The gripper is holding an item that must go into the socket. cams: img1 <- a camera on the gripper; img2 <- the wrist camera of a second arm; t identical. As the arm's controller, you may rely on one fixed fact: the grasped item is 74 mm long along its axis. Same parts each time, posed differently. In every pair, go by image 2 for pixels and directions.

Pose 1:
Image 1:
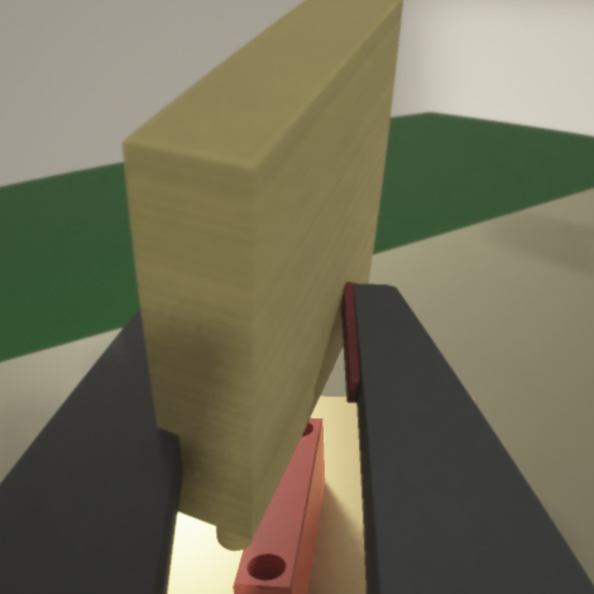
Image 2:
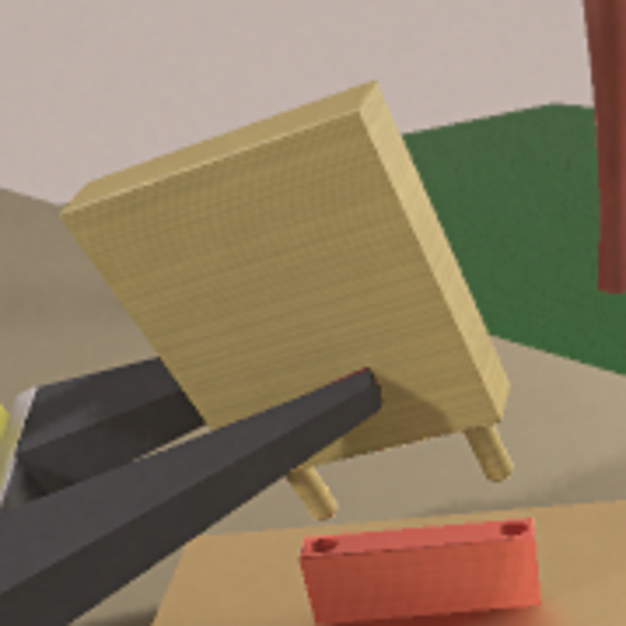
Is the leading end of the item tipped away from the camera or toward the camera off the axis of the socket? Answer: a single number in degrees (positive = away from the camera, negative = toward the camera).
+5.9

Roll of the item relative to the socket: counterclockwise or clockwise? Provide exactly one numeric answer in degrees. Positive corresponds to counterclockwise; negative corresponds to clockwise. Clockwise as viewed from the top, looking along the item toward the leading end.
-12.8

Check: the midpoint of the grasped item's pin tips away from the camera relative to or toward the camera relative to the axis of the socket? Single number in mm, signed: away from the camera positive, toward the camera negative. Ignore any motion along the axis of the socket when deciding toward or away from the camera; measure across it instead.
0.0

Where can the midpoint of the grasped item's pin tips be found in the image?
[411, 494]

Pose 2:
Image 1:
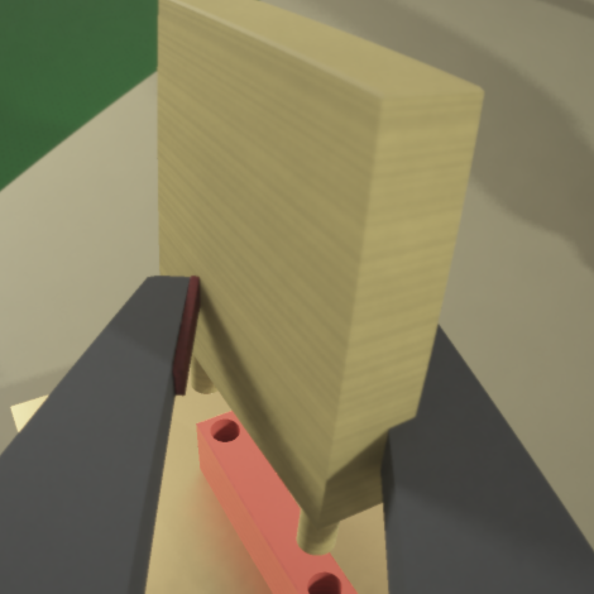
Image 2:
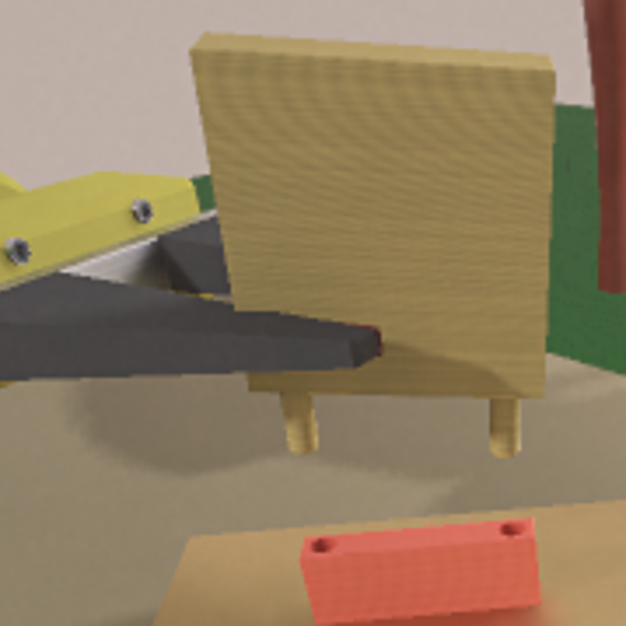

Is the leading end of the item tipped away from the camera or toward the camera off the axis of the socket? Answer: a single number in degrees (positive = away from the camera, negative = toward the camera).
+5.9

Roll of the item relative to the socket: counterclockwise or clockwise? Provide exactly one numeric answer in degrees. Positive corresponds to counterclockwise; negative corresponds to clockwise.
-0.3

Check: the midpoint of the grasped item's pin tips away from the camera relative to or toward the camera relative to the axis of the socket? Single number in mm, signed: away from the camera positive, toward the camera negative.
+3.8

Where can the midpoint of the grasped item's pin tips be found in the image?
[405, 450]

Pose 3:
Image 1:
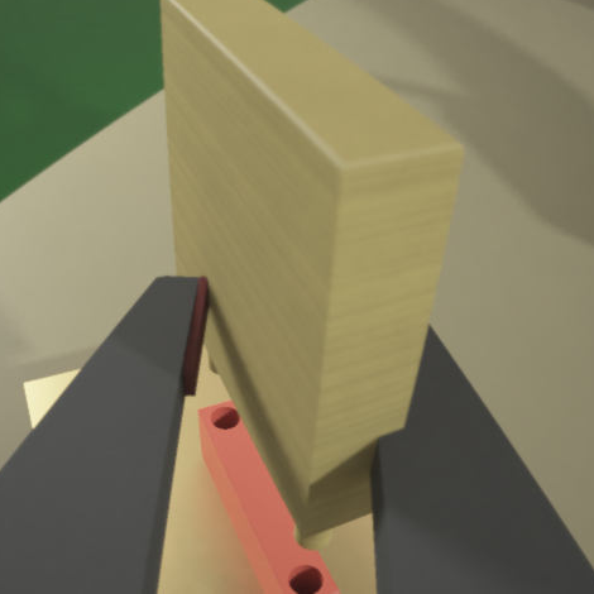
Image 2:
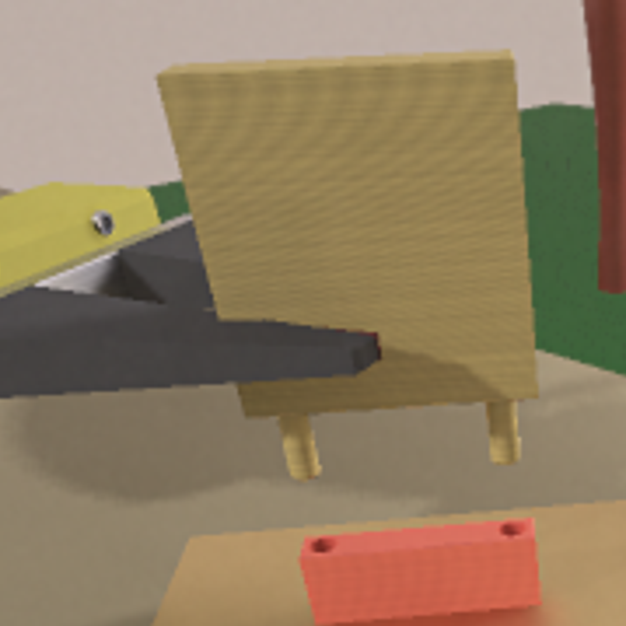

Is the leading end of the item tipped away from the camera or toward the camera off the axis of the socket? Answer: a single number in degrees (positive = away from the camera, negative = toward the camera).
+0.4

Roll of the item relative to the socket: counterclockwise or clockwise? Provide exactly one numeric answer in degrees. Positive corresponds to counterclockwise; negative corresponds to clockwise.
0.0

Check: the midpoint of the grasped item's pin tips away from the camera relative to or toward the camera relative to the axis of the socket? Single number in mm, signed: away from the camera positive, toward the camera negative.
-0.1

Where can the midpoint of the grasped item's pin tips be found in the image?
[406, 467]

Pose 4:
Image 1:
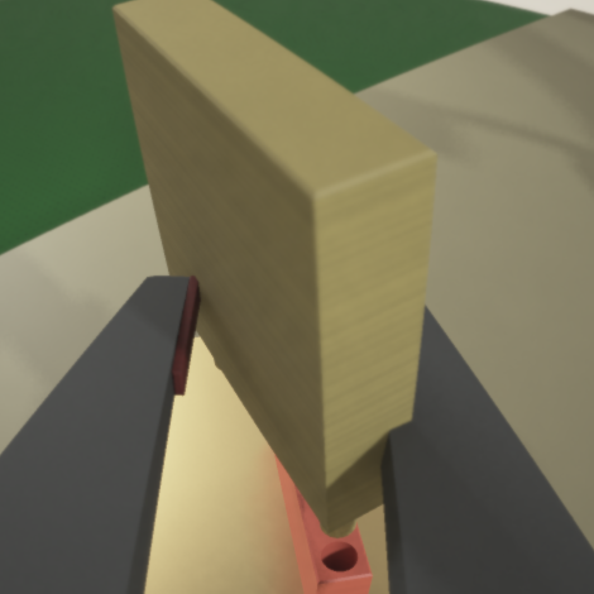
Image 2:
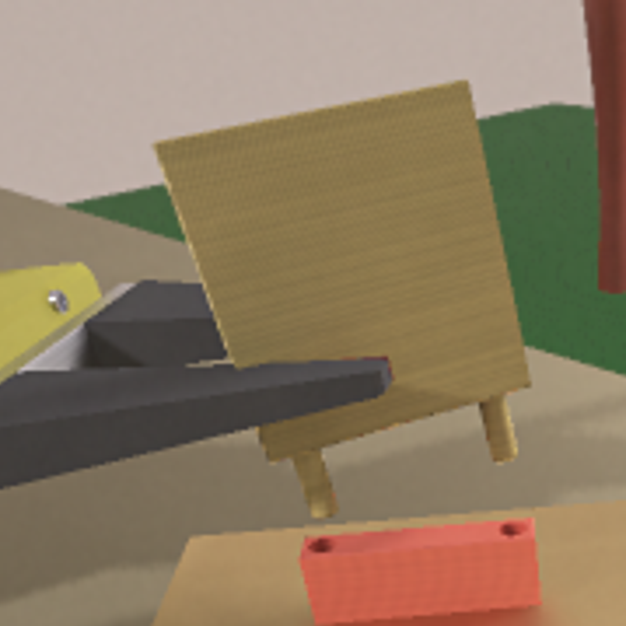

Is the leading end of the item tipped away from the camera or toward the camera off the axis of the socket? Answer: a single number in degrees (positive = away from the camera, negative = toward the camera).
-7.1

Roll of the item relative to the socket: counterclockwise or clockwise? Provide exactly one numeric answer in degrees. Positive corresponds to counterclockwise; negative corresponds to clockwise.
+18.6

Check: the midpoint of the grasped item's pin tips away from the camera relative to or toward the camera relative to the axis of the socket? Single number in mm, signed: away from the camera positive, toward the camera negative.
+7.1

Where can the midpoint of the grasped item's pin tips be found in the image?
[418, 485]
